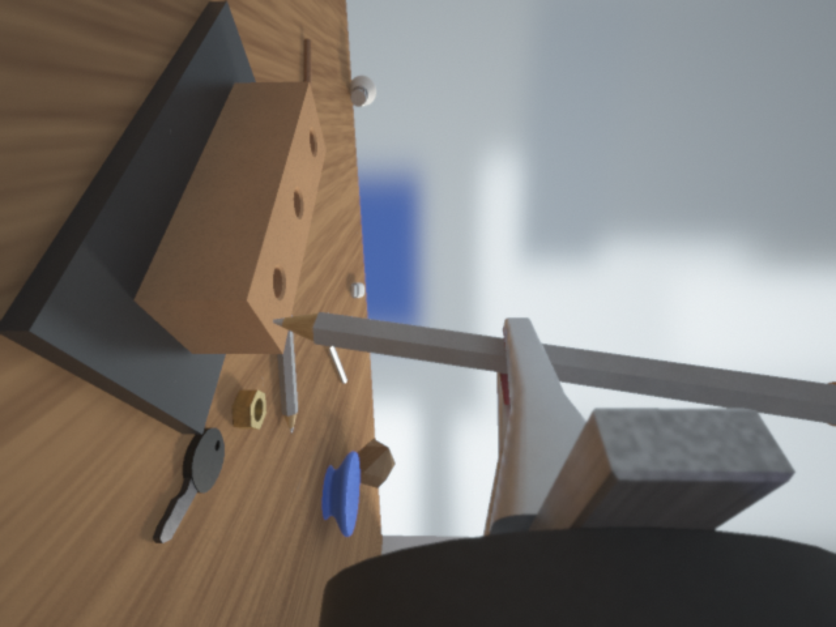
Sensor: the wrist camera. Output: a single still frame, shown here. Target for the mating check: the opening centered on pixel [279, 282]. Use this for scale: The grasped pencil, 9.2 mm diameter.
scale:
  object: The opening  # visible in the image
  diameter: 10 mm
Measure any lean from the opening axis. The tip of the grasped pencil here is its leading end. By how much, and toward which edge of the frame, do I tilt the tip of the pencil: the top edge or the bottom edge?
7° toward the bottom edge
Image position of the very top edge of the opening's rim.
[279, 267]
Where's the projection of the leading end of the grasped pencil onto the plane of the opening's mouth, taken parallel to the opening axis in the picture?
[242, 321]
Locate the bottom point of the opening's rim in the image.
[279, 298]
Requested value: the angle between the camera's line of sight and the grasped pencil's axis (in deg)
63°
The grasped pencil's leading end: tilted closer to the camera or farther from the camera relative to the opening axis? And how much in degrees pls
Farther, 7°
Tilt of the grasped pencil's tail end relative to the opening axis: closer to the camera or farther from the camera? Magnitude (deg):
Closer, 7°
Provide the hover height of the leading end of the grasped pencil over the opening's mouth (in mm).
8.2 mm
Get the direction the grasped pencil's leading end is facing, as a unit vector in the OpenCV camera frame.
[-0.98, -0.13, 0.16]
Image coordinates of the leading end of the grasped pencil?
[273, 321]
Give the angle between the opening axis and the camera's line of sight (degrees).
70°
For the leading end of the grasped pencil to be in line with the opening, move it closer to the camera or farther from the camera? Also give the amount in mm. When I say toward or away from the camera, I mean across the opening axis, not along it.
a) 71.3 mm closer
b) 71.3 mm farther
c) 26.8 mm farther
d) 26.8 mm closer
c
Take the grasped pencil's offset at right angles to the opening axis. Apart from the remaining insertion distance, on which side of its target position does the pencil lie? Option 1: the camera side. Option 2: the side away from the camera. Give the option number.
1
